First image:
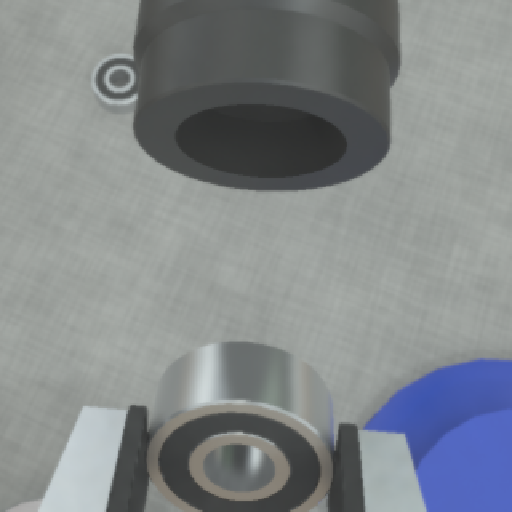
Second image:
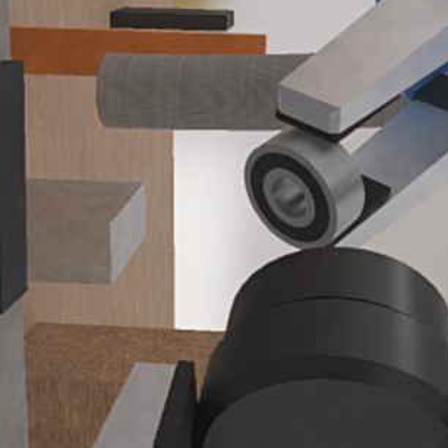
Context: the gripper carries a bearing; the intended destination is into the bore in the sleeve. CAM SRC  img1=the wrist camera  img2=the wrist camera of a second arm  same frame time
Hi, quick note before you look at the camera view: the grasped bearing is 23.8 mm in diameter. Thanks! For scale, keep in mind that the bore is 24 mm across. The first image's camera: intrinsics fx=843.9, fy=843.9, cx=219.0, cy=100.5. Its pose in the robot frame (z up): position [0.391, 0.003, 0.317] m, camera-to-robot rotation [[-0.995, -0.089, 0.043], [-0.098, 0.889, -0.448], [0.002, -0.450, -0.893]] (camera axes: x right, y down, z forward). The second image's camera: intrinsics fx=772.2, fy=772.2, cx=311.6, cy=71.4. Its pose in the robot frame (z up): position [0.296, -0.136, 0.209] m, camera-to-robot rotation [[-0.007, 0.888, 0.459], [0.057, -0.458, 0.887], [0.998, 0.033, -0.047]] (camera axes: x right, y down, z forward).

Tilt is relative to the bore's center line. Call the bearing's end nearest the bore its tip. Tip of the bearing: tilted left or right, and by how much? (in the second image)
Left by 33°
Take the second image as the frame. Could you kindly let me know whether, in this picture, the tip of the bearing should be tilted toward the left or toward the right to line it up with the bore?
The tip should be tilted toward the right.
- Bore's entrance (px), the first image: (260, 143)
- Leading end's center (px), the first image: (243, 406)
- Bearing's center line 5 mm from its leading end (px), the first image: (241, 437)
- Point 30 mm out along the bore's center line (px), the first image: (247, 364)
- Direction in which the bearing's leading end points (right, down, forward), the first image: [0.08, -0.49, 0.87]
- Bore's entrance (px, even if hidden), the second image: (340, 331)
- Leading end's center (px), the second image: (288, 198)
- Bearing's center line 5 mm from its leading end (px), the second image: (303, 186)
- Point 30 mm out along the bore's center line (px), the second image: (347, 212)
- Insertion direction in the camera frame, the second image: [-0.08, 0.48, -0.88]
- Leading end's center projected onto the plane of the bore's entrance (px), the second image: (267, 326)
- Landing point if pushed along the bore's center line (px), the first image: (257, 176)
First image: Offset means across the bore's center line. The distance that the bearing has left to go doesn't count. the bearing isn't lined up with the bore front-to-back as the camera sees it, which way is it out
back, away from the camera
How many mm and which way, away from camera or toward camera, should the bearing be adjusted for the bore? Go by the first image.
12 mm toward the camera.
